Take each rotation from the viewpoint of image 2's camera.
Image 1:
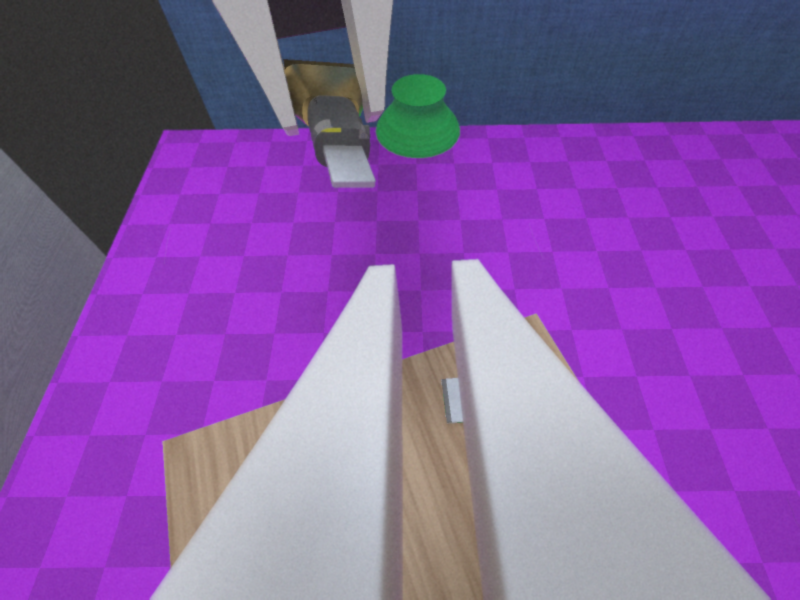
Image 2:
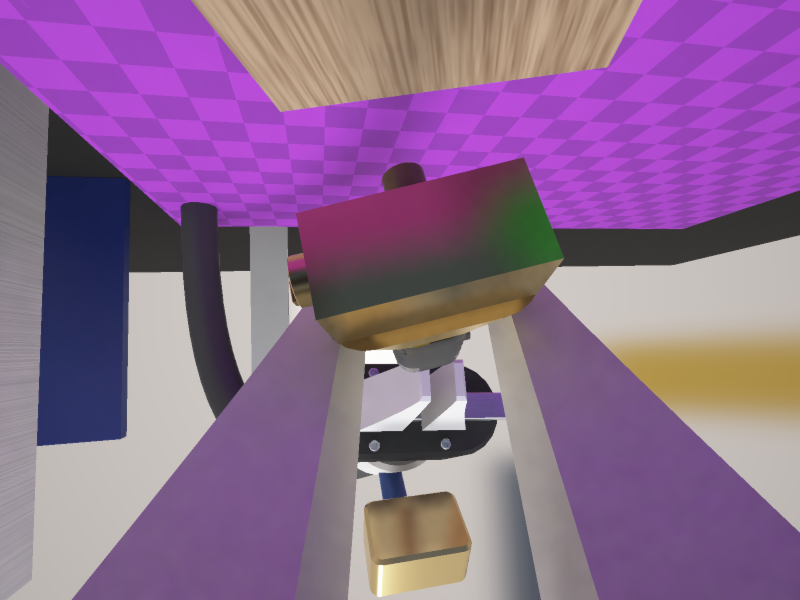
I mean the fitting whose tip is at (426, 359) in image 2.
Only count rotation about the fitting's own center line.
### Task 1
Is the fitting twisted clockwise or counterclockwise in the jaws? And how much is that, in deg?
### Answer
counterclockwise, 12 degrees
